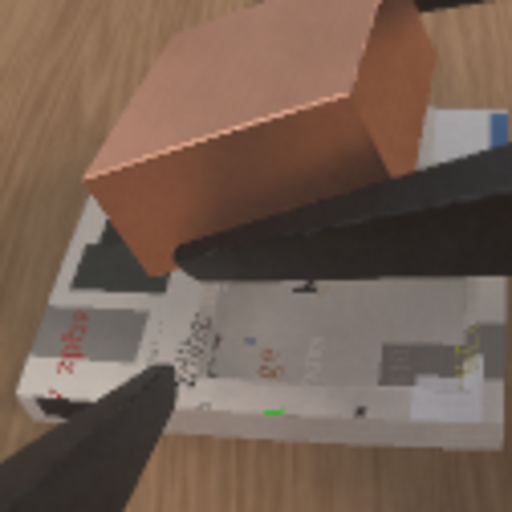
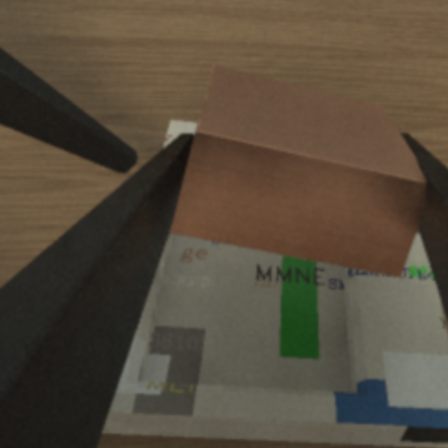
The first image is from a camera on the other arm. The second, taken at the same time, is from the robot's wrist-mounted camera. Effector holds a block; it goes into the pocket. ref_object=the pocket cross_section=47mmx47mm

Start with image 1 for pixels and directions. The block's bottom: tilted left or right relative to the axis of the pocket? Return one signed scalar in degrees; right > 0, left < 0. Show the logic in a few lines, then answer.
Bottom at (300, 159)
20 mm back along its center line: (247, 63)
If it were straight, that would be at (284, 66)
The difference has a component of 37.4 px left
At about 6.34 px/mm, that's 37.4 / 6.34 = 5.9 mm
Its top leans asin(5.9 / 20) = 17° that way, so its bottom points right
Final answer: 17
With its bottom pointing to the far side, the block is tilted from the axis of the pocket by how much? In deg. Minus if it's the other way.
-14
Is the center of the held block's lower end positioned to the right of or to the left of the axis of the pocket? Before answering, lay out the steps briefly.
Bottom at (300, 159), pocket at (341, 270)
Gap along the axis ≈ 25.3 mm
Pushed straight in, it lands at (318, 256)
Its miss has a component of 20.4 px left
Scale that way ≈ 5.32 px/mm
Offset = 20.4 / 5.32 = 3.8 mm
Final answer: left
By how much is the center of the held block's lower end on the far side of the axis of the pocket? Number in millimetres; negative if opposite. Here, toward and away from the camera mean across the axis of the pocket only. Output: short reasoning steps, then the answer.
Image 1: bottom at (300, 159), pocket at (341, 270)
Image 2: bottom at (283, 199), pocket at (256, 283)
Let g be the gap along the axis, d the offset away from image 1's camera, and s the offset to the right in image 1
s ≈ -3.8 mm
In image 1 it looks 19.7 mm out along the axis: 0.64 g + 0.77 d + 0.01 s = 19.7
In image 2 it looks 3.0 mm across the axis (right is positive): 0.94 d + 0.34 s = 3.0
Solving: g = 25.3 mm, d = 4.6 mm
Final answer: 4.6
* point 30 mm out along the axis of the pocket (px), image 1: (323, 153)
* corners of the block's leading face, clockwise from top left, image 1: (223, 122), (437, 56), (409, 212), (151, 278)
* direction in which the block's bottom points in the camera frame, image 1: [0.34, 0.73, 0.59]
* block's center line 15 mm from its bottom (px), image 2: (300, 139)
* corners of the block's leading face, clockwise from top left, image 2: (195, 139), (359, 175), (400, 278), (169, 234)
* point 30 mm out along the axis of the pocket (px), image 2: (270, 200)
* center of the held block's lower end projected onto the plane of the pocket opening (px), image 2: (271, 267)
